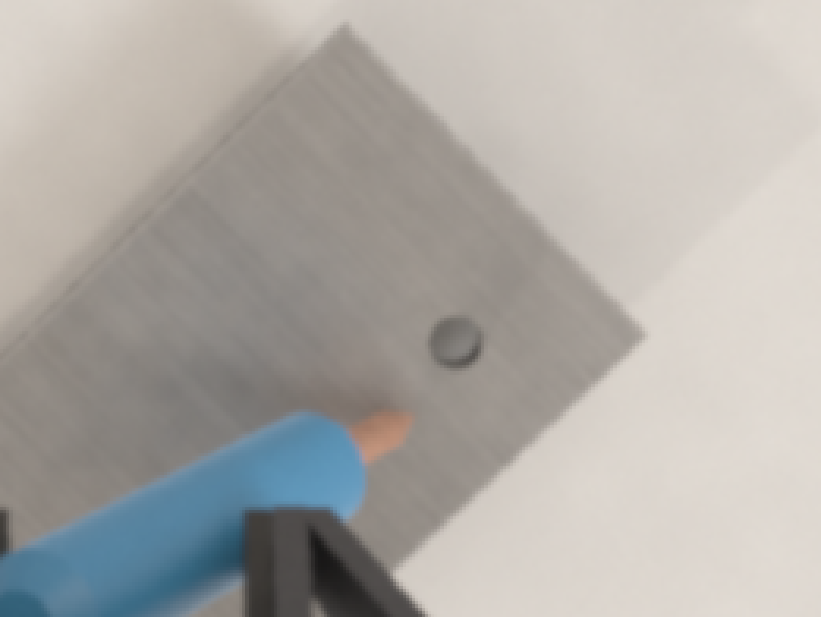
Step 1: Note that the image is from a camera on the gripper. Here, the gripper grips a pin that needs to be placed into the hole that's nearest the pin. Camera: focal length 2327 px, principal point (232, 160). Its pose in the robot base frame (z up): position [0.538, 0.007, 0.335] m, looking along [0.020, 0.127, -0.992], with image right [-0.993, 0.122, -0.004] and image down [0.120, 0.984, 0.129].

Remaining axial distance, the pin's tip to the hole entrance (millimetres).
Hard to tell from nearly end-on: probably 0 to 13 mm. A look from the side would help.
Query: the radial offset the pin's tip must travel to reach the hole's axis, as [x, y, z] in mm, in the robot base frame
[-4.3, -5.7, 0.0]
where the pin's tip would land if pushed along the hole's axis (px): (411, 415)
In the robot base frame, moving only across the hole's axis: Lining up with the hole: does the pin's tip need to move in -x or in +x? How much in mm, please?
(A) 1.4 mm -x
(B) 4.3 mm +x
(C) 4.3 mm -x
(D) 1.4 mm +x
C
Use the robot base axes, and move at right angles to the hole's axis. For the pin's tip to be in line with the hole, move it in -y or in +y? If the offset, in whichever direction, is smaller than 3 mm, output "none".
-y
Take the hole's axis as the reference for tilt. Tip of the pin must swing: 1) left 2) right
1
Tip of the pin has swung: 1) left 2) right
2
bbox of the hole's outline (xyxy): [428, 316, 483, 369]
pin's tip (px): (411, 416)
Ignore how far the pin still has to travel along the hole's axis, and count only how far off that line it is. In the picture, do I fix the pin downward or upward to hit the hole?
Fix it upward in the picture.
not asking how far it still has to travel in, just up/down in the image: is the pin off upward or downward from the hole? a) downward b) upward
a
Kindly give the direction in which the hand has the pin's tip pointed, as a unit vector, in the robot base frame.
[-0.48, 0.04, -0.87]
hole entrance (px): (455, 342)
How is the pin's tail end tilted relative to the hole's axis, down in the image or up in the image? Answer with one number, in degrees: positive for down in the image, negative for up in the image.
1
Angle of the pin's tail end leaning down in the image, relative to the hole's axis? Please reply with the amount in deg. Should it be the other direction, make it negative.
1
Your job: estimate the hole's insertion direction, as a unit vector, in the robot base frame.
[0.00, 0.00, -1.00]
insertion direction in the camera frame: [0.00, -0.13, 0.99]
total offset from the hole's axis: 7.1 mm
